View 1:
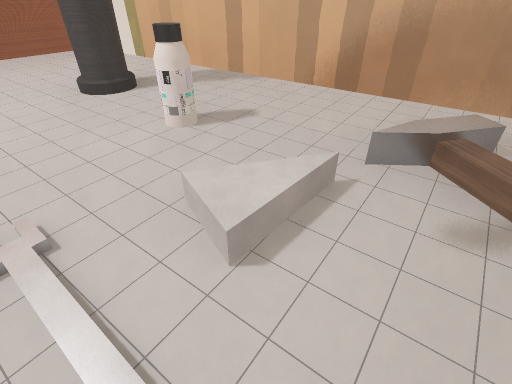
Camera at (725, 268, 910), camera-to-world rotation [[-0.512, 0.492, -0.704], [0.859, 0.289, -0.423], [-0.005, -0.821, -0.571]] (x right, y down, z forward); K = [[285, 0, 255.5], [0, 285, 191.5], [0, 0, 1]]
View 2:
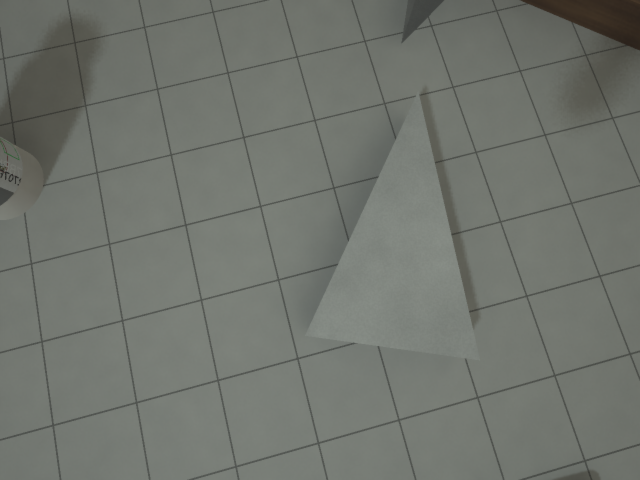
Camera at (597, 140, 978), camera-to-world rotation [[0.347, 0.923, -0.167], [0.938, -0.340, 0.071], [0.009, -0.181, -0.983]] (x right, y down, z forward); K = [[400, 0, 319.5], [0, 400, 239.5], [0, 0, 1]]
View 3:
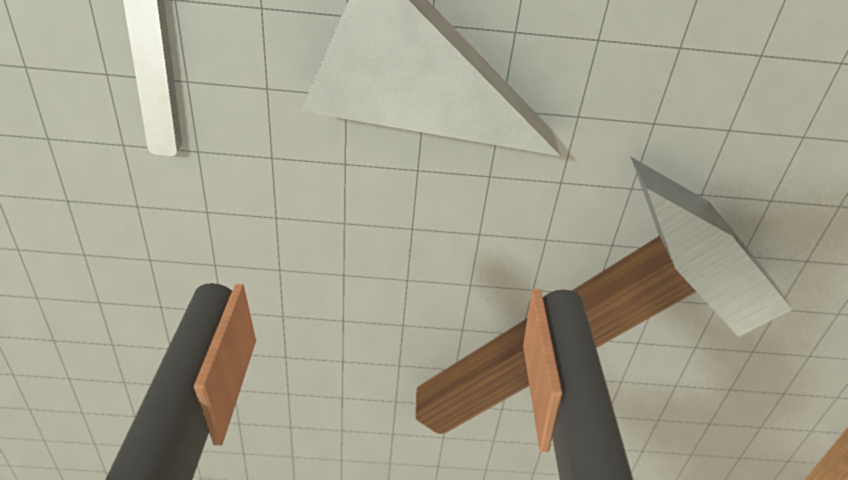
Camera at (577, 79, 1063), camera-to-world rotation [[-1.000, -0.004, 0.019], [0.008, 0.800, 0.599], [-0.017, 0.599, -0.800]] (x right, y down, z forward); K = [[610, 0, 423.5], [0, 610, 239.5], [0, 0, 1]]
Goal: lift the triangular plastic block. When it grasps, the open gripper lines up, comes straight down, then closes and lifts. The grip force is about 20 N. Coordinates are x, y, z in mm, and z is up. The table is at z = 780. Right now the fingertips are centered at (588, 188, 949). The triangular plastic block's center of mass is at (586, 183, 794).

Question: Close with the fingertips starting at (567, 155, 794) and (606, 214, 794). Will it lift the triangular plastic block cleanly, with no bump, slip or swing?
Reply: Yes.
